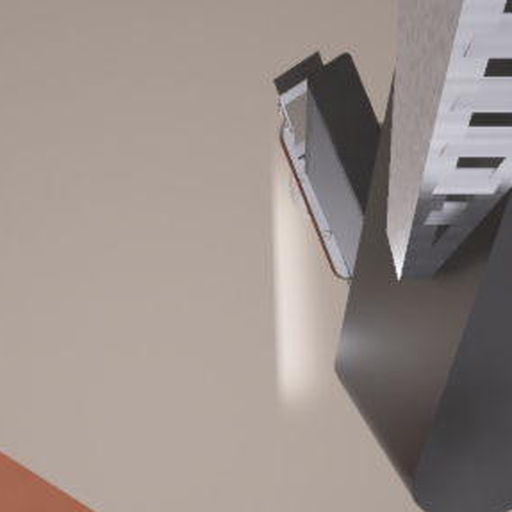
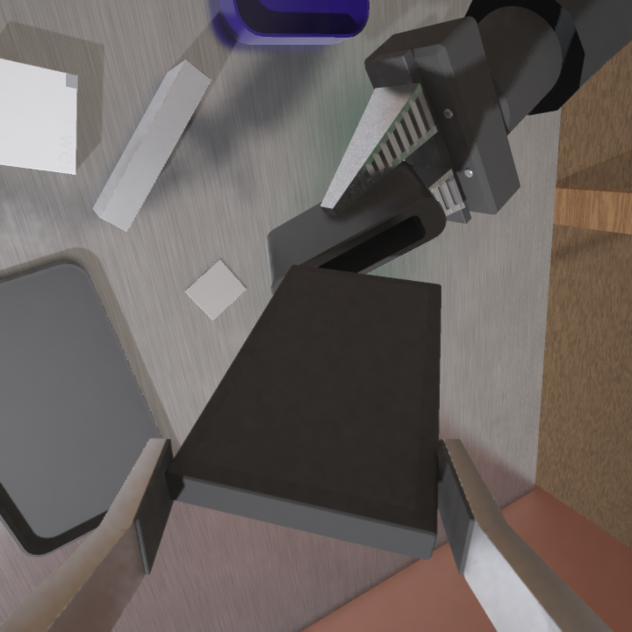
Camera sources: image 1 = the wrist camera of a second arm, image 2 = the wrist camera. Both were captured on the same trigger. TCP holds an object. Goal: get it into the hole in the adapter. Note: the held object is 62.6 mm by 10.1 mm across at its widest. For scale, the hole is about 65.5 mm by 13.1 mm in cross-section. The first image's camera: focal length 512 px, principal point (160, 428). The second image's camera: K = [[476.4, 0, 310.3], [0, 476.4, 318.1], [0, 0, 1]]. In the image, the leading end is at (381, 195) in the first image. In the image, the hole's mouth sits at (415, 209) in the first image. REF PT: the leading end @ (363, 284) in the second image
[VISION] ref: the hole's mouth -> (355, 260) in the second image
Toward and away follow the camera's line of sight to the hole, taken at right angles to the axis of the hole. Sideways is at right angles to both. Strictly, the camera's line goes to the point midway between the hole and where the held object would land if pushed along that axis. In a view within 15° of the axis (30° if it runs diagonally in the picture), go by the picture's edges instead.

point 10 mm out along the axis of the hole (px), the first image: (395, 200)
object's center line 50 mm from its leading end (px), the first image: (359, 216)
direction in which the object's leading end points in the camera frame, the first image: [-0.25, 0.29, -0.92]
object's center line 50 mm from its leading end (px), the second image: (341, 355)
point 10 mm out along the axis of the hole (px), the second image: (360, 272)
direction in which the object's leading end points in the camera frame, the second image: [0.23, -0.53, 0.82]
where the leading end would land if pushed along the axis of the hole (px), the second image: (354, 260)
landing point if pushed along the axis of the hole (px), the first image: (416, 211)

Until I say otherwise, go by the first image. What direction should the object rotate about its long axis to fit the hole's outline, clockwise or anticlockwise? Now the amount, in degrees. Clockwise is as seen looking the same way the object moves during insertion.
anticlockwise, 30 degrees

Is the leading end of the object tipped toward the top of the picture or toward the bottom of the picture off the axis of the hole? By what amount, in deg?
up, 9 degrees

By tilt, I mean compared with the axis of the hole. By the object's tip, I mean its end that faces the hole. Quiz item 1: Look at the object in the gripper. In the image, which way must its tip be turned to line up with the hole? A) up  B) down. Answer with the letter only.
B

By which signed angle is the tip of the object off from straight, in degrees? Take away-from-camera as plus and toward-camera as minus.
-20°

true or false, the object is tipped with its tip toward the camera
true

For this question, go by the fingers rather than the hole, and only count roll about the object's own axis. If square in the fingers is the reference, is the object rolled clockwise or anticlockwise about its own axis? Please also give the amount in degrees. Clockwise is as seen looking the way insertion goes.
clockwise, 1 degree

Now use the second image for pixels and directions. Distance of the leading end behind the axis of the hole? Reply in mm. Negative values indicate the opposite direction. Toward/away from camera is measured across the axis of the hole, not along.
0

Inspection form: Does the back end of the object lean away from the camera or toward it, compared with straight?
The back end leans 13° toward the camera.

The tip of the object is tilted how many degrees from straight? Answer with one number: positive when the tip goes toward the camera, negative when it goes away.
-13°
